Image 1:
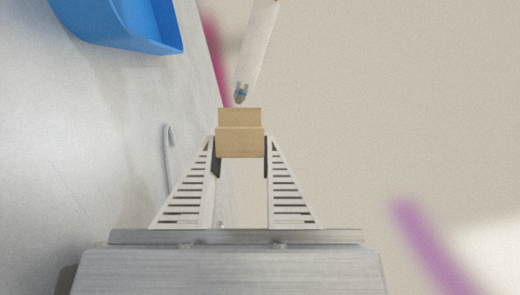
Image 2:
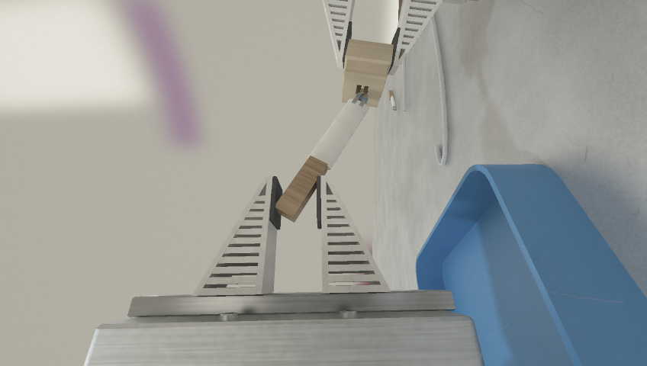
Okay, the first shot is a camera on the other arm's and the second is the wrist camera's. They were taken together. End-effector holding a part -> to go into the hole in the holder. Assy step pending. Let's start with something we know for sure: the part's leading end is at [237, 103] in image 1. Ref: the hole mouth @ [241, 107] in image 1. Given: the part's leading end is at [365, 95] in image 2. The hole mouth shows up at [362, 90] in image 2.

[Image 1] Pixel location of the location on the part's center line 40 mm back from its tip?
[261, 21]

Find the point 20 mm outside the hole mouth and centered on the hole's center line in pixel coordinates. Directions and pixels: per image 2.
[357, 119]

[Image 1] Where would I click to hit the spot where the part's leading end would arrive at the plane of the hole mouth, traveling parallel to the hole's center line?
[237, 107]

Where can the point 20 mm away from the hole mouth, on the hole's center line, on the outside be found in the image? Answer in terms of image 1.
[240, 67]

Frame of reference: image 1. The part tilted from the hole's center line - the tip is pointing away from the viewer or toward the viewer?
away

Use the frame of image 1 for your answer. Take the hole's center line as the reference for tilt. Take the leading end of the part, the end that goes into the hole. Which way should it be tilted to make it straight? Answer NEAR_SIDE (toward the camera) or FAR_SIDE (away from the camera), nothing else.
NEAR_SIDE

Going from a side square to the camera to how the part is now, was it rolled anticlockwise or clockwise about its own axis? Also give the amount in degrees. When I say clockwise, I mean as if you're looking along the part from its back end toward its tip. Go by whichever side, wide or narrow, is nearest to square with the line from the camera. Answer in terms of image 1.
Can't tell exactly from this view: probably between 29° clockwise and 12° anticlockwise. I'd look again from closer, or from another side.

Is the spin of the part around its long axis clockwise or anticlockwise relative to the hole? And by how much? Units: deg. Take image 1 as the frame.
0°

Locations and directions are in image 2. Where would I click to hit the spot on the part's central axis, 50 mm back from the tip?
[318, 164]

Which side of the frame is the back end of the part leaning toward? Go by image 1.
Right

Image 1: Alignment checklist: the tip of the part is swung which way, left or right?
left

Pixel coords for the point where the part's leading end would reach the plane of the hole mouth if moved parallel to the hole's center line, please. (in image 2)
[365, 92]

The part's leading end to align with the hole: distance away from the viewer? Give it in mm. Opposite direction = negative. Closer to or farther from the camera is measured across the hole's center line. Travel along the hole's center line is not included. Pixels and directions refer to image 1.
-0.9

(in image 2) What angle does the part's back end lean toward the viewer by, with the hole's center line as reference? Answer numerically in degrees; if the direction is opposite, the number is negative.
+2

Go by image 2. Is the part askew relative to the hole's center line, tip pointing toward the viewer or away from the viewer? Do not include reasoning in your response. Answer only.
away
